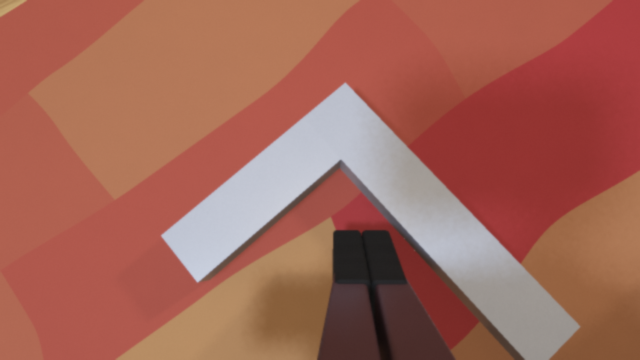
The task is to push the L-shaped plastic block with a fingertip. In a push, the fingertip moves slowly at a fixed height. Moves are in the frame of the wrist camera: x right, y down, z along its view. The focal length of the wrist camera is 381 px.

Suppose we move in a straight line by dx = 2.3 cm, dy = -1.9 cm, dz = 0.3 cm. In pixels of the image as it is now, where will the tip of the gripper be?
(440, 190)

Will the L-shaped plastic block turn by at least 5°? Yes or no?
Yes
